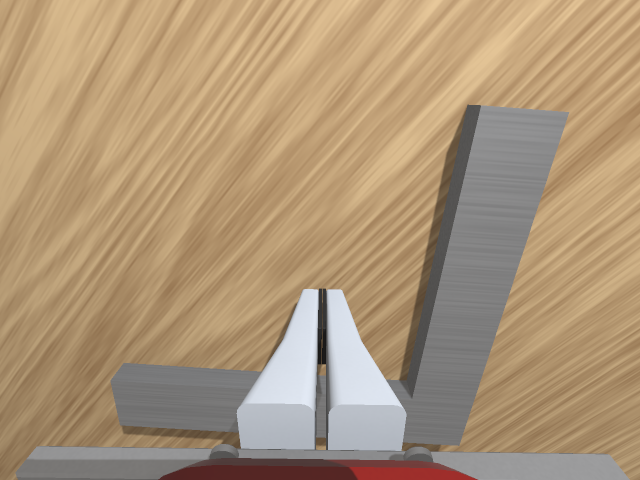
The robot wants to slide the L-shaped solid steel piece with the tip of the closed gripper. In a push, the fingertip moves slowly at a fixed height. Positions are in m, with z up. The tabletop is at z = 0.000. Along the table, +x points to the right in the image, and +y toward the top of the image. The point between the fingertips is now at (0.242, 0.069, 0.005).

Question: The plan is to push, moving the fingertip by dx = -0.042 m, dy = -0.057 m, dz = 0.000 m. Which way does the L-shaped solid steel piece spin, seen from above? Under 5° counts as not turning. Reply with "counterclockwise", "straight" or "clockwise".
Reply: counterclockwise

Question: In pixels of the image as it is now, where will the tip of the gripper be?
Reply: (226, 413)

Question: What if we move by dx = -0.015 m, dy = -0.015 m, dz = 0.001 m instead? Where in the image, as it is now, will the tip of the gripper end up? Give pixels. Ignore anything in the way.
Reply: (283, 337)

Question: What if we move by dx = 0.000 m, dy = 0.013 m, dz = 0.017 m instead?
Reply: (322, 300)
